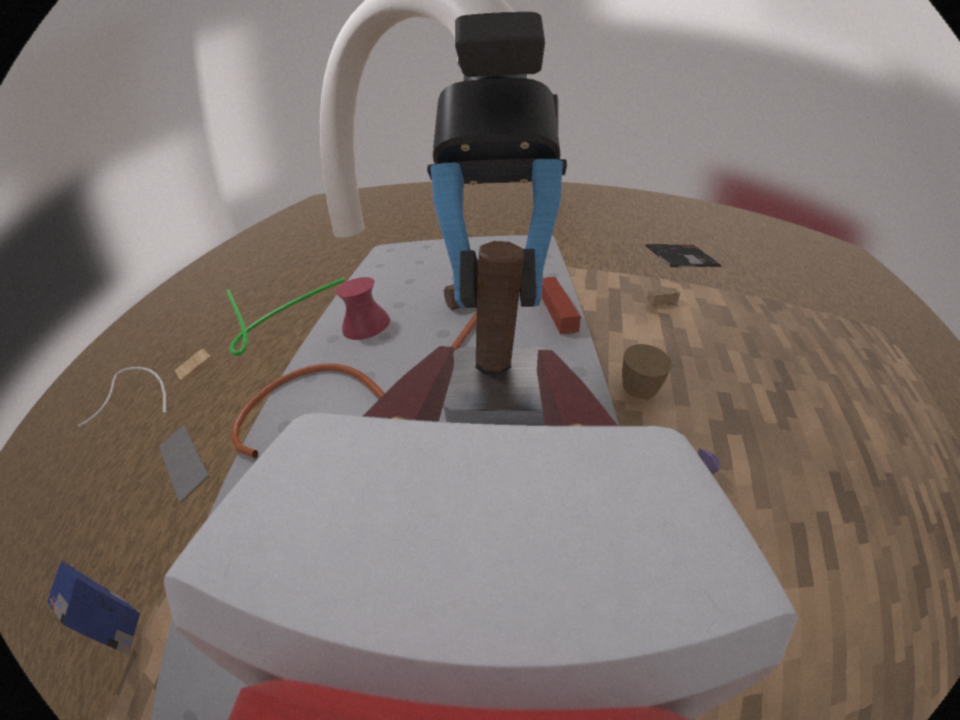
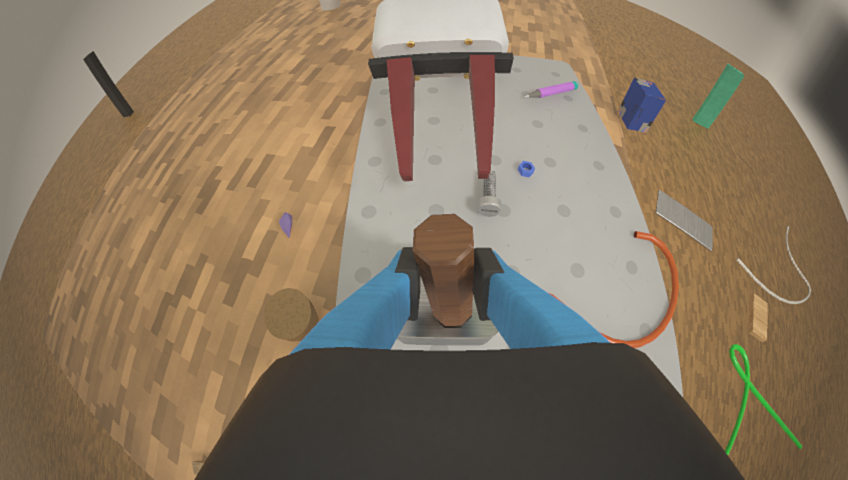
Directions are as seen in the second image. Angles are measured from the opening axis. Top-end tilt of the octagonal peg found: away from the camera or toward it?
The top end is tilted 3° away from the camera.
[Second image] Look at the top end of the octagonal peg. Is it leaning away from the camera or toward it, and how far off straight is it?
Away from the camera, 3 degrees
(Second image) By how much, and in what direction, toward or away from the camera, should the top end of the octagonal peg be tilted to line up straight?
3° toward the camera
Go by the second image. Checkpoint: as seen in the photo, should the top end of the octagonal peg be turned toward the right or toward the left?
right
